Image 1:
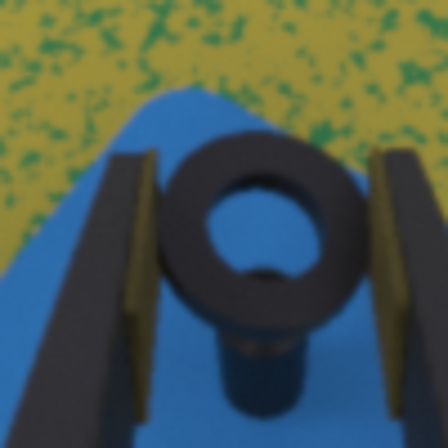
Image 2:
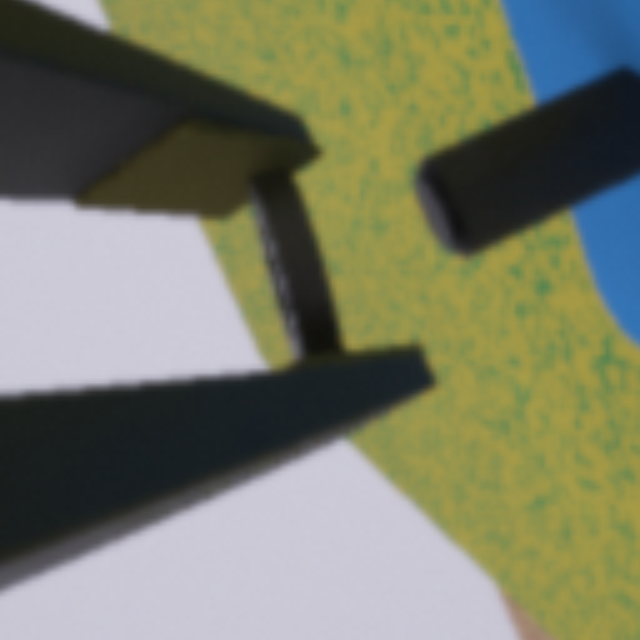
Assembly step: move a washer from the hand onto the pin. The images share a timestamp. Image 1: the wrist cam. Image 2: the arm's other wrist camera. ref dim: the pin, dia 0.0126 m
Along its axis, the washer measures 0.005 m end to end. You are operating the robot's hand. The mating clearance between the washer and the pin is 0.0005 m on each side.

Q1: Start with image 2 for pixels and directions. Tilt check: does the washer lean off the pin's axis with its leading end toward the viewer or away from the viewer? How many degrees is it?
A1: Toward, 2 deg
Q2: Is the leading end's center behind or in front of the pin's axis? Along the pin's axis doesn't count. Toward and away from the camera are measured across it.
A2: Behind
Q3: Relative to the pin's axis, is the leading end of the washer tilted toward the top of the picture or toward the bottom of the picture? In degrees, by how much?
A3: Down, 10 deg
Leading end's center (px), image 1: [261, 242]
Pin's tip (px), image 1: [261, 306]
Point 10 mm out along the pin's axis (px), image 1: [261, 273]
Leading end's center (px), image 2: [316, 272]
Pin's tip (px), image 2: [432, 214]
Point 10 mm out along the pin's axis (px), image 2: [352, 251]
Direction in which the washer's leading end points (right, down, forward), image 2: [0.96, -0.26, 0.05]
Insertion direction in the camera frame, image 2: [0.90, -0.42, 0.09]
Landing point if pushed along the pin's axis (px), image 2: [430, 219]
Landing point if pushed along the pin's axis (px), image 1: [261, 292]
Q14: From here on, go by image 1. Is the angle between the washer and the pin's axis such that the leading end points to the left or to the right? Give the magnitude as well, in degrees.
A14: Left, 10 deg
